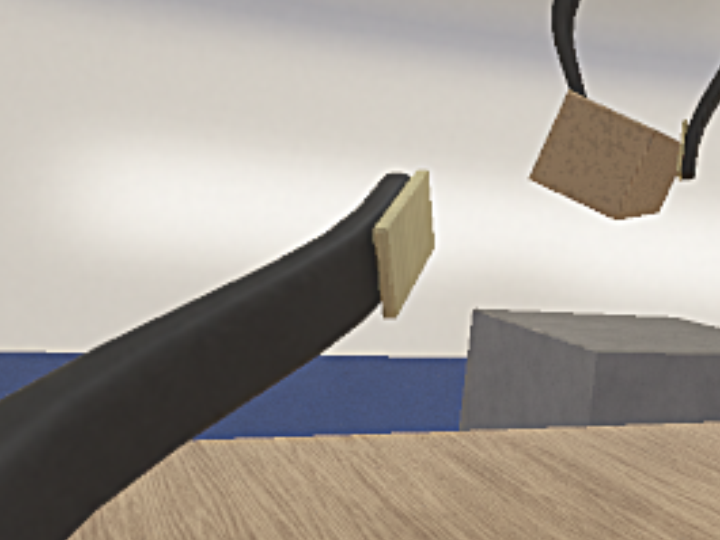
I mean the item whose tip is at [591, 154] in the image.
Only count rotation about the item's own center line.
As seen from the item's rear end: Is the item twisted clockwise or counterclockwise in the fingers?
counterclockwise
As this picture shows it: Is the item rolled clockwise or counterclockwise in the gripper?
clockwise
